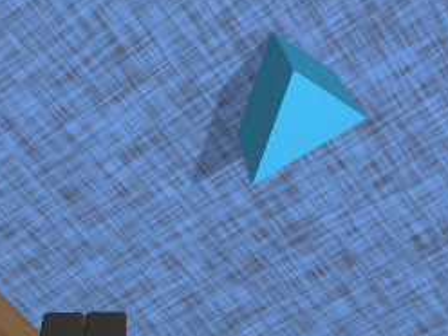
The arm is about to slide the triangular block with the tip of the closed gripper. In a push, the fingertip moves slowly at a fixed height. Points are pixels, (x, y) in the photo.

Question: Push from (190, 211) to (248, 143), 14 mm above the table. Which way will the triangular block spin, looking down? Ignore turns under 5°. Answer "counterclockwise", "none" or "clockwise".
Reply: none
